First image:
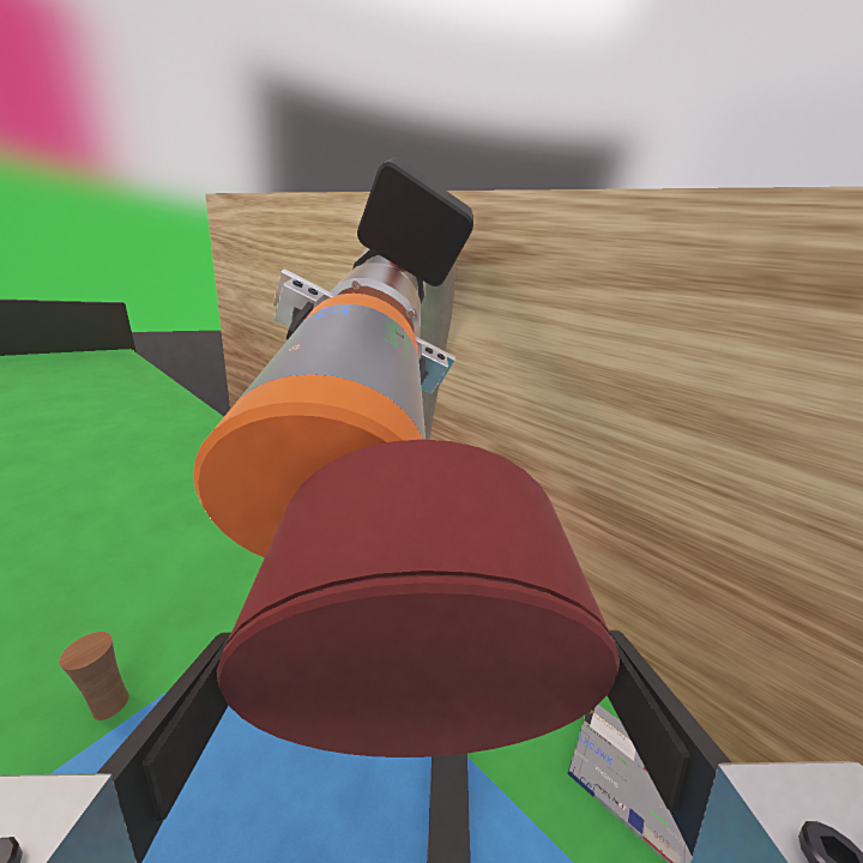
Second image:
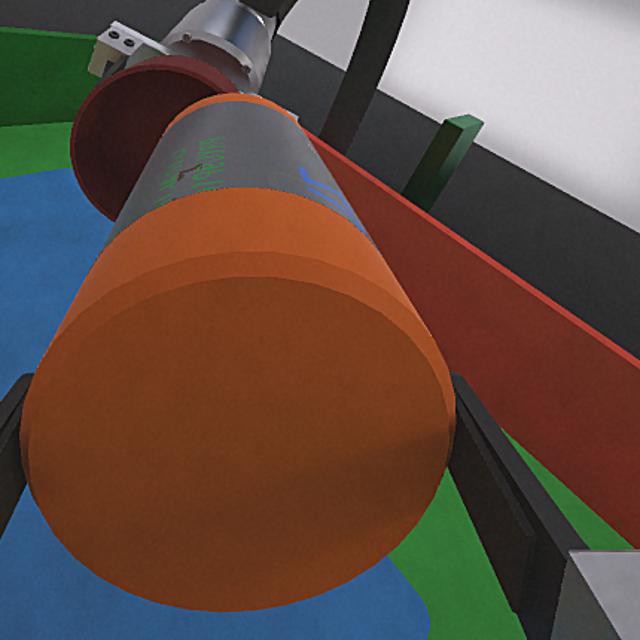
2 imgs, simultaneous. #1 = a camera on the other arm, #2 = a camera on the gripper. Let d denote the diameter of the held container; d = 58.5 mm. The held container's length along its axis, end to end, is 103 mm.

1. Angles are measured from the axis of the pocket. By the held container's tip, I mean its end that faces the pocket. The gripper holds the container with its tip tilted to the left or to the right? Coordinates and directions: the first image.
The tip is tilted to the right.
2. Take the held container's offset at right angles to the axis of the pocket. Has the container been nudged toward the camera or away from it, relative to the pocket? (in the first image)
Toward it
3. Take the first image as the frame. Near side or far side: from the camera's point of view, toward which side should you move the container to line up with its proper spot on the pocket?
Far side
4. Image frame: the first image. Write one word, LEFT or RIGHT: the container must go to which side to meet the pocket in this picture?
RIGHT
